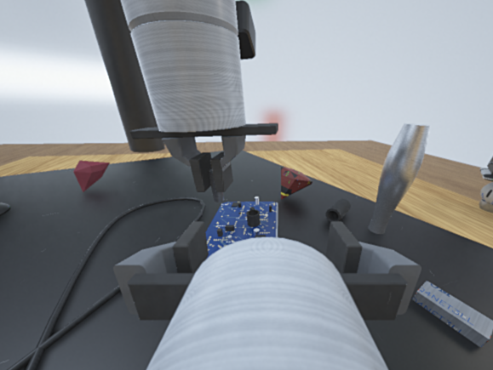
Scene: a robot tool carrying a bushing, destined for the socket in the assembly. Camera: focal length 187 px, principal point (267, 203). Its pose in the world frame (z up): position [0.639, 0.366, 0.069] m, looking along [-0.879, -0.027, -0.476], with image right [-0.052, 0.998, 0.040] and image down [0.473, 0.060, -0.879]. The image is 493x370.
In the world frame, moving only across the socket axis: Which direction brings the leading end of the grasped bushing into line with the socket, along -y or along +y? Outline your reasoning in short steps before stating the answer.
Move right ≈ 29.3 mm, along [-0.26, 0.96, 0.08]
Move to the far side ≈ -3.5 mm, along [-0.97, -0.26, -0.02]
y: 29.3 × 0.96 + -3.5 × -0.26 = 29.0 mm
=> +y

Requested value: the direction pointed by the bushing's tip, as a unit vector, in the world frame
[0.01, 0.08, -1.00]

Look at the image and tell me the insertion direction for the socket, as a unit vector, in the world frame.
[0.00, 0.09, -1.00]

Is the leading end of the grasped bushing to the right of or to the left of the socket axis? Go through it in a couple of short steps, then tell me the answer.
Tip at (219, 199), socket at (252, 212)
Gap along the axis ≈ 16.6 mm
Pushed straight in, it lands at (222, 215)
Its miss has a component of 31.0 px left
Scale that way ≈ 1.06 px/mm
Offset = 31.0 / 1.06 = 29.2 mm
=> left

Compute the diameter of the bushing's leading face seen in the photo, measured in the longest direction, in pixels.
10 px

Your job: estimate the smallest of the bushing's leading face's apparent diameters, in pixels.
4 px

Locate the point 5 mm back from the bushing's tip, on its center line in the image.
(218, 195)

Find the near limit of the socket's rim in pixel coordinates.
(253, 215)

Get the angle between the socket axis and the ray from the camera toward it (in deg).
59°

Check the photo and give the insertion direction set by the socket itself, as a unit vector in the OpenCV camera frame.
[0.05, 0.88, 0.47]

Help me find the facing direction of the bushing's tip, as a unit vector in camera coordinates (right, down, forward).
[0.04, 0.88, 0.47]

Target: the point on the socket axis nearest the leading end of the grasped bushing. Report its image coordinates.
(251, 197)
